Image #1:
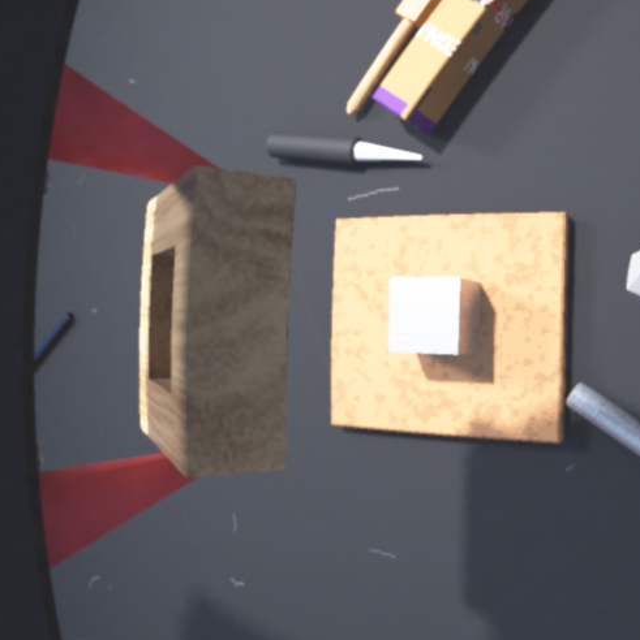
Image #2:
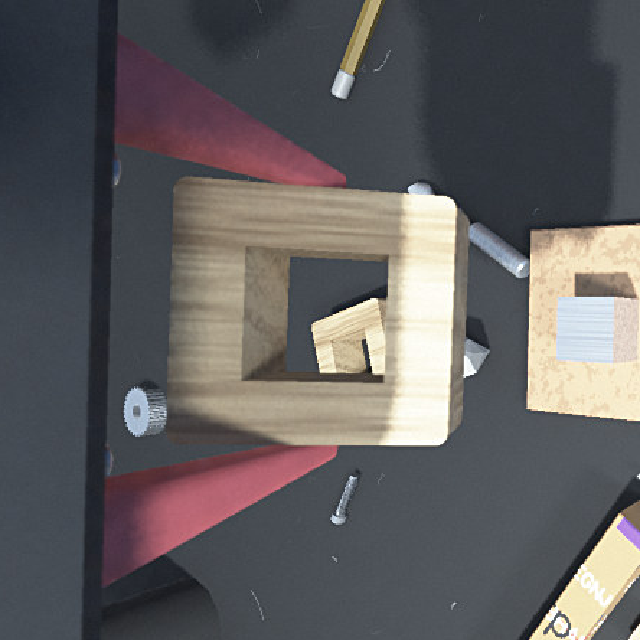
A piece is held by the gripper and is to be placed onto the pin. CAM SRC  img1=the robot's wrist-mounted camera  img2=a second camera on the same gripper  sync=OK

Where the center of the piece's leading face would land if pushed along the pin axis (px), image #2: (579, 321)
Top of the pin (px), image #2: (584, 329)
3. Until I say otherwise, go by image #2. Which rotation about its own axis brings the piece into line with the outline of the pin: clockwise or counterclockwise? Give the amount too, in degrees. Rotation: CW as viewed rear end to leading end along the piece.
1° counterclockwise
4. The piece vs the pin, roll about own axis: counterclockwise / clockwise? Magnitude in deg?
1° clockwise
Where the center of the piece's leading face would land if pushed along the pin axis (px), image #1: (429, 324)
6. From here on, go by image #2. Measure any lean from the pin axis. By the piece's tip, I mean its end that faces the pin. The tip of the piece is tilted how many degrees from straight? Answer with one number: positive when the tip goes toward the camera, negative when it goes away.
-34°
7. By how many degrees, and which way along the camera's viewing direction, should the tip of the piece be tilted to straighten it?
34° toward the camera
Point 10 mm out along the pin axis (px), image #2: (570, 329)
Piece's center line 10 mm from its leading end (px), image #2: (332, 316)
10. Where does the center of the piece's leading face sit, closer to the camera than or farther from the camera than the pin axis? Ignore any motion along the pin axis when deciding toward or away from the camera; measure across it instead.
Farther
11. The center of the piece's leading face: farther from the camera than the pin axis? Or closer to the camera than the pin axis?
Farther
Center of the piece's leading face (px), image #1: (244, 320)
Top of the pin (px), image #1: (423, 315)
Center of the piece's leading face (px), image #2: (349, 316)
